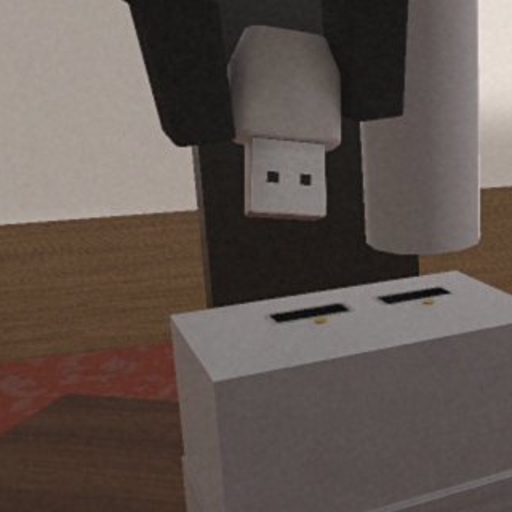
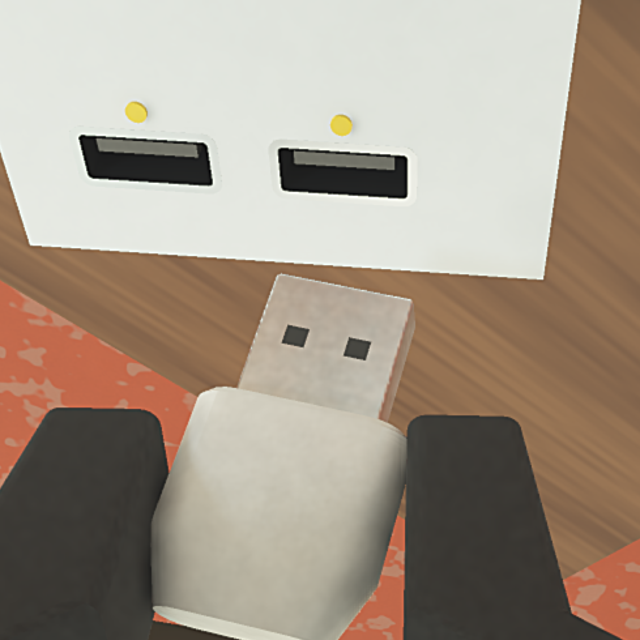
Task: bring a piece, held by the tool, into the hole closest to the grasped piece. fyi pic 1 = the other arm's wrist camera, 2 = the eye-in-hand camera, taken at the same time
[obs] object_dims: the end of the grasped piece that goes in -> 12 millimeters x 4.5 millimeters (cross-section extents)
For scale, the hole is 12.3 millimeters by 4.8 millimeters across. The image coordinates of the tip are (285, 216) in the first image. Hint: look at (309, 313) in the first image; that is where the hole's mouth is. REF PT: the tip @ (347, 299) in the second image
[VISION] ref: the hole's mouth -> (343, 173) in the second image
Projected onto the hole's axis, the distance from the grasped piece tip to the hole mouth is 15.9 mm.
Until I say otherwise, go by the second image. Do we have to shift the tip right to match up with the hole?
No
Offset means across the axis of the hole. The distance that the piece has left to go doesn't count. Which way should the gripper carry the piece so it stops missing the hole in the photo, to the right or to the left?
It should carry it to the left.
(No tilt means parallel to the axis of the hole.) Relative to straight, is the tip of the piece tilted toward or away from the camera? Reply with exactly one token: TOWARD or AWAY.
TOWARD
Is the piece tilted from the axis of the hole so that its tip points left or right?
Right
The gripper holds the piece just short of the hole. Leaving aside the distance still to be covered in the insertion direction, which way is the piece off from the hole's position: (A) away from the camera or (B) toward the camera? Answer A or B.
A
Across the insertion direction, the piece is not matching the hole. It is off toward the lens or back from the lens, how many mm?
Back from the lens, 1.5 mm.
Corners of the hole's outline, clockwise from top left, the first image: (268, 315), (340, 303), (350, 310), (277, 323)
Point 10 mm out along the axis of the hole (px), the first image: (306, 253)
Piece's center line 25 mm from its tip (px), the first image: (285, 64)
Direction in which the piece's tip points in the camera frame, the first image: [0.02, 0.99, -0.13]
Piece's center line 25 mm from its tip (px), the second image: (259, 571)
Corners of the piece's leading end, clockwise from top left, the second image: (277, 271), (414, 298), (416, 326), (285, 299)
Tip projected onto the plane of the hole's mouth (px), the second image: (368, 193)
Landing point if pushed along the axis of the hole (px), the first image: (291, 312)
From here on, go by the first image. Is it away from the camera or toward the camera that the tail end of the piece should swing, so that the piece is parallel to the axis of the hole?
Toward
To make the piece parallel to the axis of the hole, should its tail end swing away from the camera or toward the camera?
Toward
